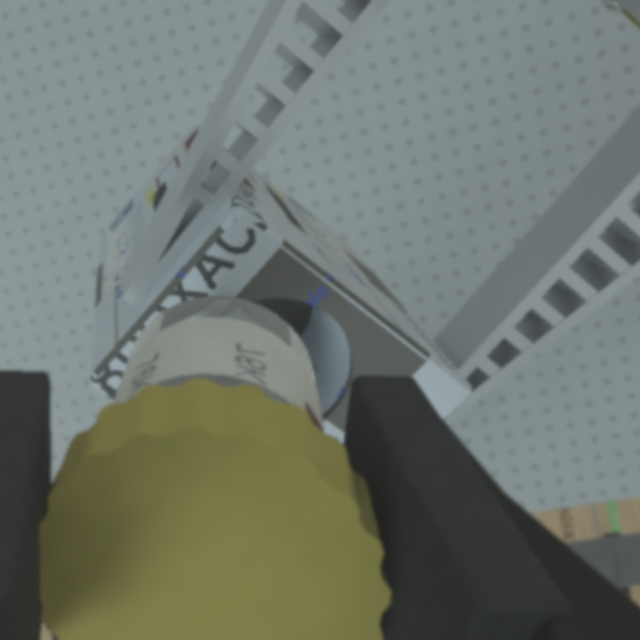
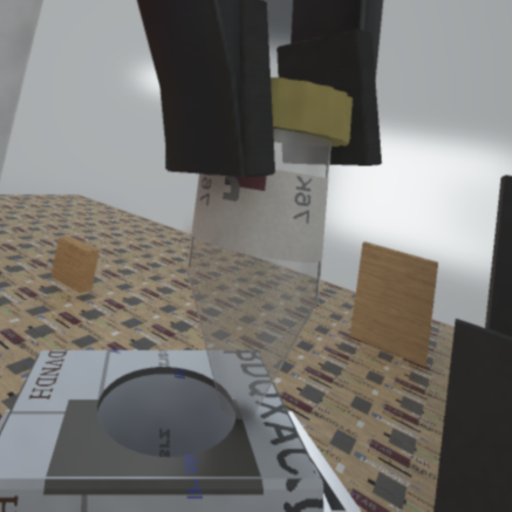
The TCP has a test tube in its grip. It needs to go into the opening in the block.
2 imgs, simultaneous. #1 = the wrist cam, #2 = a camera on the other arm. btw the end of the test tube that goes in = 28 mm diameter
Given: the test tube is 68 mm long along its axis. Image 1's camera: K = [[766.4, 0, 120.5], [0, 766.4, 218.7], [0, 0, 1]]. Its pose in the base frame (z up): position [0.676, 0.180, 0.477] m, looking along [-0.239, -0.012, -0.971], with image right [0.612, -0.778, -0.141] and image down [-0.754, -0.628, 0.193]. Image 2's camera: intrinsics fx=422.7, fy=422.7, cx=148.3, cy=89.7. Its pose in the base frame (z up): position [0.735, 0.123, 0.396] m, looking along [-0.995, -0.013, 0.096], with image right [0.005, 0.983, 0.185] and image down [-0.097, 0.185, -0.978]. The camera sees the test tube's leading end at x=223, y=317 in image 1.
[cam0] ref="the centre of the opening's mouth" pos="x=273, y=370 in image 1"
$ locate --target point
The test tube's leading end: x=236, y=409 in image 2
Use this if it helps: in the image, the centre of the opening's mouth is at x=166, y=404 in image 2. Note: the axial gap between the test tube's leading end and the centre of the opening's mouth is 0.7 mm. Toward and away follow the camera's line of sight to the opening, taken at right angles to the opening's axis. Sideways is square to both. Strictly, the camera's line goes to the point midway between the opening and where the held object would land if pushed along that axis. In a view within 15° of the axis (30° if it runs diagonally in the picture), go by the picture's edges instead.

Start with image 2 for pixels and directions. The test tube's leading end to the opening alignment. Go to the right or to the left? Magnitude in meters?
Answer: 0.015 m left
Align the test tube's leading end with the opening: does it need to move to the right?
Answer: no
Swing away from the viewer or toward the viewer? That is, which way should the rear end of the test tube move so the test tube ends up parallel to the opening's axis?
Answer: toward
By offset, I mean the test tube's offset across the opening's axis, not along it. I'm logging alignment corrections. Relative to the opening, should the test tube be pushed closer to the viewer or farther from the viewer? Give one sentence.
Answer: It should be pushed farther from the viewer.
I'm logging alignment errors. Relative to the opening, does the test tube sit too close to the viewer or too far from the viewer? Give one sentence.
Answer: It sits too close to the viewer.
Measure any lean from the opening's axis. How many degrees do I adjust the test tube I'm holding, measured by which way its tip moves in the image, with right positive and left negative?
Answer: 8°
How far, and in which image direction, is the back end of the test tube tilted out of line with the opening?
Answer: 8° to the right
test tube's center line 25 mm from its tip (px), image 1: x=218, y=382
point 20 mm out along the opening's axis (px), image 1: x=297, y=431
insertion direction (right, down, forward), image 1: [-0.01, -0.31, 0.95]
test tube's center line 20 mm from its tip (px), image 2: x=247, y=307
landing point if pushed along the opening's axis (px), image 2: x=236, y=413
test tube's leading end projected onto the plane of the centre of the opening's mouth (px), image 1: x=223, y=316
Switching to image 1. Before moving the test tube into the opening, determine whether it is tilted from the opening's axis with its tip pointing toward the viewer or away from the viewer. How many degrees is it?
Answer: 5° away
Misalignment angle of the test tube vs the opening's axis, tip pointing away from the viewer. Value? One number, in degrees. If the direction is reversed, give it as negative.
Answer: +5
